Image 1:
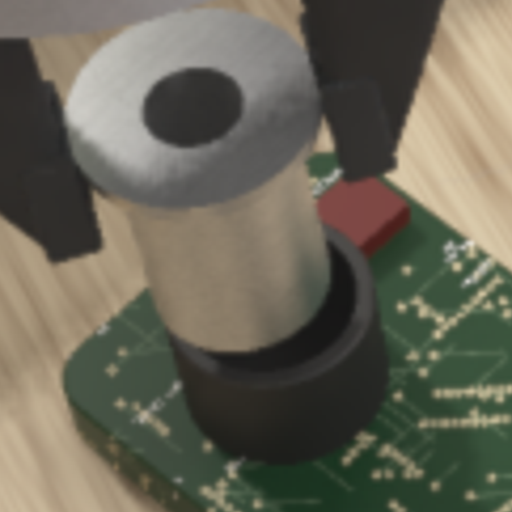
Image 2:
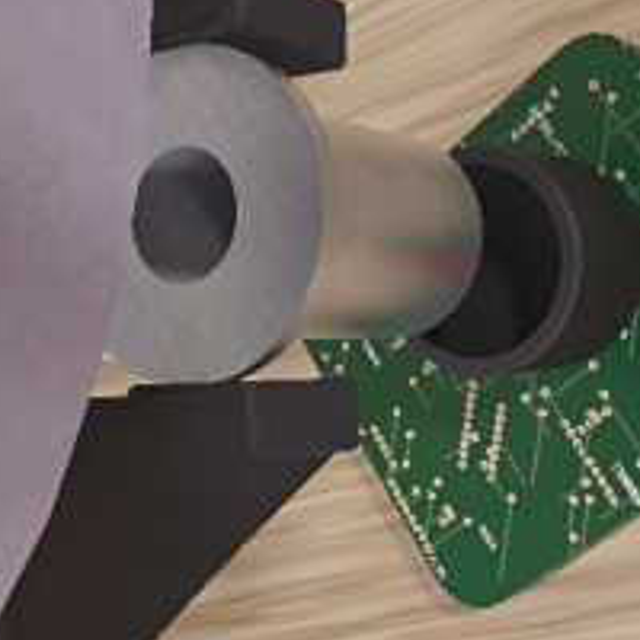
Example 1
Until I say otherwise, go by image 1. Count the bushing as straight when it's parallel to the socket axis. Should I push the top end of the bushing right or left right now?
Right
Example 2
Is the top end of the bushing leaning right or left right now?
Left
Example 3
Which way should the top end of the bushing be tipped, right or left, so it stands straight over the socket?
It should be tipped right.
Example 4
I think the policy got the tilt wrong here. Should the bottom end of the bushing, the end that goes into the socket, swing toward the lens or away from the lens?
away
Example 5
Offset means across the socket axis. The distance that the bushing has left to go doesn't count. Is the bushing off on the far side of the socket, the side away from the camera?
No
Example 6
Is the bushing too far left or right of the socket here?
left
